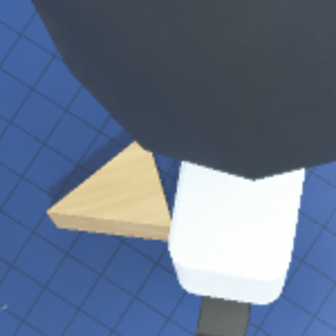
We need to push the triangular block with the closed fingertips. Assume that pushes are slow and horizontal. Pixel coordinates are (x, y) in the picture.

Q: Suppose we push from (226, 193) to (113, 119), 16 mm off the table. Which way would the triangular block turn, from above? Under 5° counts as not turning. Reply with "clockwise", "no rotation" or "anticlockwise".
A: anticlockwise
